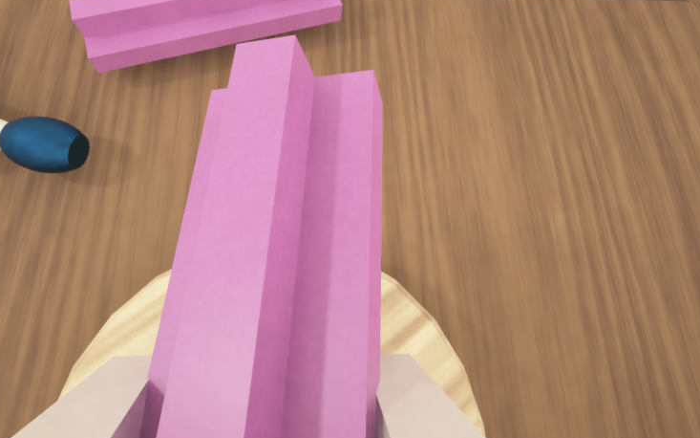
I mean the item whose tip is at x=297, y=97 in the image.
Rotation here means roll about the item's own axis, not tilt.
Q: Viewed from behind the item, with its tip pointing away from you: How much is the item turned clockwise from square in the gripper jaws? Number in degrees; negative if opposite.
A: -20
